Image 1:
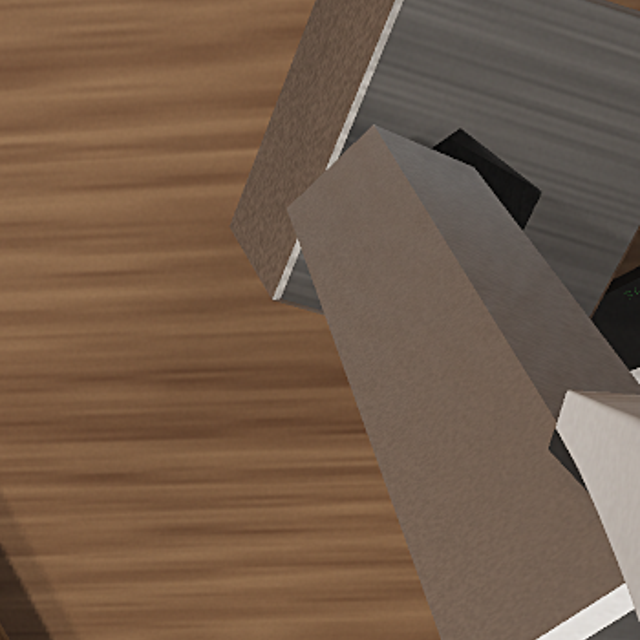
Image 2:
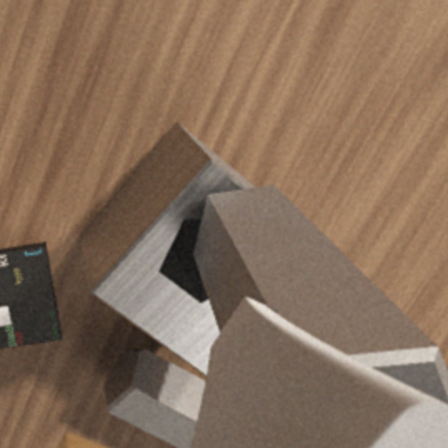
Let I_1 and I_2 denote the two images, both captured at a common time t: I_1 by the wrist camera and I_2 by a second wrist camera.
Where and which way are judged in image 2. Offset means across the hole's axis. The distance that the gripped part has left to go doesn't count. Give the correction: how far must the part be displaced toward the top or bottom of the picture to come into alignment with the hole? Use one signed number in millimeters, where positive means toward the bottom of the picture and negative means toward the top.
+9.5 mm

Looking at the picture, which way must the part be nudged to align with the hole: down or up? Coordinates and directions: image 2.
Down

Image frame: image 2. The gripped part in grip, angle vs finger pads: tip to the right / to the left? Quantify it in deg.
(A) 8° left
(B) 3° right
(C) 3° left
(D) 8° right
D

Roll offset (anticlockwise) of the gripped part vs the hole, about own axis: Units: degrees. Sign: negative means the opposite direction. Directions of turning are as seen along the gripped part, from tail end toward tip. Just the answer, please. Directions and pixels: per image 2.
12

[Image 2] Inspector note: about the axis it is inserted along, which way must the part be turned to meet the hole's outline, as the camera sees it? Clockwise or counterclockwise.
clockwise

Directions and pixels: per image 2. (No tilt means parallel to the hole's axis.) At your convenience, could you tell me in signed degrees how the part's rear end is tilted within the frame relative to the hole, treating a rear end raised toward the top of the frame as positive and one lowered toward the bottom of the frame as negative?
+5°

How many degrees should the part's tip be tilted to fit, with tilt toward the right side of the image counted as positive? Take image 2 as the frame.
-7°

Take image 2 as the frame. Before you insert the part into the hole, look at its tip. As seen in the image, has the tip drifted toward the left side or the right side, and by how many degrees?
The right side, 7 degrees

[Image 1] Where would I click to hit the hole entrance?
[447, 223]

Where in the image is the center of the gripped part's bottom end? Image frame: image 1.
[379, 212]

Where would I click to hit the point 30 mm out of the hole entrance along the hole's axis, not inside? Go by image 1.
[523, 283]

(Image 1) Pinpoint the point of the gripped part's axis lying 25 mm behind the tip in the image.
[419, 288]

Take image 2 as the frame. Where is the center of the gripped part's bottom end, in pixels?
[242, 230]

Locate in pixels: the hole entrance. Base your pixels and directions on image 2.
[208, 258]

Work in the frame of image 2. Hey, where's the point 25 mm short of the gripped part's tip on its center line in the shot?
[261, 259]

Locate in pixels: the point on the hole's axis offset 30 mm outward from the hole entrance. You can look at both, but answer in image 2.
[239, 309]

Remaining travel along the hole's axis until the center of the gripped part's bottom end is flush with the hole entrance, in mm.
4.1 mm

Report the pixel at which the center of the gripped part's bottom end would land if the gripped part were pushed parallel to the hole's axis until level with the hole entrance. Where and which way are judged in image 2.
[238, 224]

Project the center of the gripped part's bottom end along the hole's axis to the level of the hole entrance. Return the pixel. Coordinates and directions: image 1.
[371, 205]

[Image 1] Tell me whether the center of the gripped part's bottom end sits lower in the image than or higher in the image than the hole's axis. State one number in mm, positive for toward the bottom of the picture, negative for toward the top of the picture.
-2.5

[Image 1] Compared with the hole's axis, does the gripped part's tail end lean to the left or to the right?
left

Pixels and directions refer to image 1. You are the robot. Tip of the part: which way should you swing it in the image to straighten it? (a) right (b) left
b
